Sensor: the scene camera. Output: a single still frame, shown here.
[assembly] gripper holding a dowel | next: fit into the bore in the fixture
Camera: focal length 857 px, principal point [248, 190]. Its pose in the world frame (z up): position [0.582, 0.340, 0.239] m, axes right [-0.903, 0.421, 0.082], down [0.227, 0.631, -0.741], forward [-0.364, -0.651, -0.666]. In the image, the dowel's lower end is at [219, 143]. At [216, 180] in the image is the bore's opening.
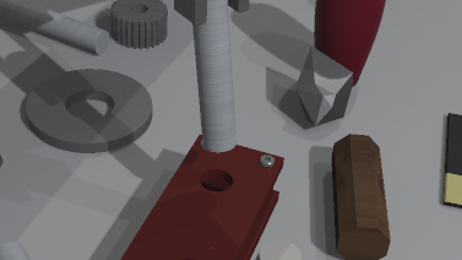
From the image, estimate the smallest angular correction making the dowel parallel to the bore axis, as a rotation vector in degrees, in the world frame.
[-11, -3, 0]
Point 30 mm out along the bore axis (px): [221, 117]

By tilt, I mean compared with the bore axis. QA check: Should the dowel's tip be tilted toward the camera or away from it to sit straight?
The tip should be tilted 9° away from the camera.

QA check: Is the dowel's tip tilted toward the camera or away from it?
The tip is tilted 9° toward the camera.
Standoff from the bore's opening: 19.4 mm
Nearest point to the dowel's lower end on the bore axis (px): [219, 140]

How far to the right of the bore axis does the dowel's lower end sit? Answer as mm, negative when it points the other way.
+0.2
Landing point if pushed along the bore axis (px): [216, 183]

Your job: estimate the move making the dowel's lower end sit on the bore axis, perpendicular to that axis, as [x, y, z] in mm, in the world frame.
[-0.6, -1.8, 0.0]

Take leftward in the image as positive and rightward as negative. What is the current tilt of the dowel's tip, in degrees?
-7°

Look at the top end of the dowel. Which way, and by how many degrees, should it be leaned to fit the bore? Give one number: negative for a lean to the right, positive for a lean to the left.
-7°

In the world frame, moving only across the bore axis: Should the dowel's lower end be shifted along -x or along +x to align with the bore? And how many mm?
-x, 0.6 mm

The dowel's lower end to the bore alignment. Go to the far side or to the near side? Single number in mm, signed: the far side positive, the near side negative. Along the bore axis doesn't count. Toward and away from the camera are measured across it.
+1.9

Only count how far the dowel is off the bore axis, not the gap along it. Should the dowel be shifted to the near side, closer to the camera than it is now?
No
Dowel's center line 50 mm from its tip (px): [210, 13]
